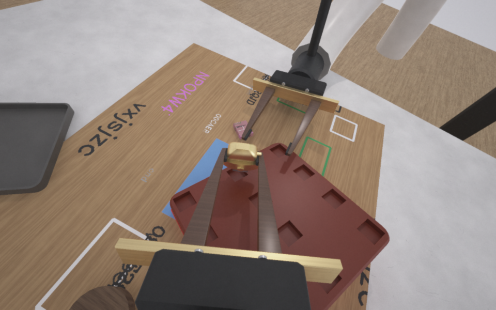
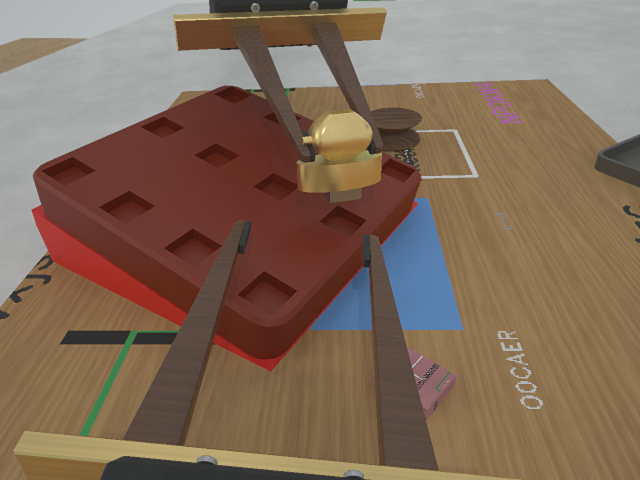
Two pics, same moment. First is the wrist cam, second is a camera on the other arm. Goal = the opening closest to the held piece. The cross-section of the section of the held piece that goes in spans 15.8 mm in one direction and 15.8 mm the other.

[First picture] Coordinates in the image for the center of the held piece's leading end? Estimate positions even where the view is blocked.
(240, 165)
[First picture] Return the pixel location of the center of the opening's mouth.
(237, 173)
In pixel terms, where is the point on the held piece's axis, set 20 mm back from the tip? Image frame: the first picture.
(241, 156)
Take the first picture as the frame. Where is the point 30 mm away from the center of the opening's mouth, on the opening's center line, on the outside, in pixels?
(236, 154)
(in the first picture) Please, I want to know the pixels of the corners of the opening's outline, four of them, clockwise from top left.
(226, 171), (239, 164), (248, 174), (234, 182)
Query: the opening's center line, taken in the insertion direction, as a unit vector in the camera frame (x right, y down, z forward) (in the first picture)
[-0.02, 0.69, 0.72]
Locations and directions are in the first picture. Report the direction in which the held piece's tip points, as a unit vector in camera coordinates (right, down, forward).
[-0.08, 0.46, 0.89]
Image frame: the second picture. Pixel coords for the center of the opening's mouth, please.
(343, 220)
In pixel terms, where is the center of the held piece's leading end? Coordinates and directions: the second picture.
(339, 195)
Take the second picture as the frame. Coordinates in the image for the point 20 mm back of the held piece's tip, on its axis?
(340, 155)
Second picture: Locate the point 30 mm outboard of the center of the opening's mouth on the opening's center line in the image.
(354, 171)
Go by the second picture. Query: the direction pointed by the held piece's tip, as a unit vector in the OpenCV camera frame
[0.02, 0.88, 0.47]
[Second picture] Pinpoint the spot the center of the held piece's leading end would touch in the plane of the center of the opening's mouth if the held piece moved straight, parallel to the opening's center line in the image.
(334, 219)
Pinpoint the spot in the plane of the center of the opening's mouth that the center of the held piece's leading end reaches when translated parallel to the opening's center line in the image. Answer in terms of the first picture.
(240, 174)
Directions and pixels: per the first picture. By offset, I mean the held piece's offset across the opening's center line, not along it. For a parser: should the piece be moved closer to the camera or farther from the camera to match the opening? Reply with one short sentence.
It should be moved farther from the camera.
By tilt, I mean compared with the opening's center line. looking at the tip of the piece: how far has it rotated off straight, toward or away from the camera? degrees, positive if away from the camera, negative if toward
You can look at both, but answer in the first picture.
+16.4°
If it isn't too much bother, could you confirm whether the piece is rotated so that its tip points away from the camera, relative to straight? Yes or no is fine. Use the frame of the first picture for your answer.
Yes
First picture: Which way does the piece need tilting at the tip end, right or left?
Right
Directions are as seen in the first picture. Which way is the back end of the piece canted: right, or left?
It's canted right.
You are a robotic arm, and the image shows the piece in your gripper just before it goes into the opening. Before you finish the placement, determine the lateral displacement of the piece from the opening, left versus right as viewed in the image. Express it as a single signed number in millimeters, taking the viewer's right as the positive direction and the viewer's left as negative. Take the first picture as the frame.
+4 mm
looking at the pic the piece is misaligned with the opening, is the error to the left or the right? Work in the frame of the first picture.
to the right
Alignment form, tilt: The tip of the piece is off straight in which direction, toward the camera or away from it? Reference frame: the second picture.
The tip is off straight by 12.5° toward the camera.
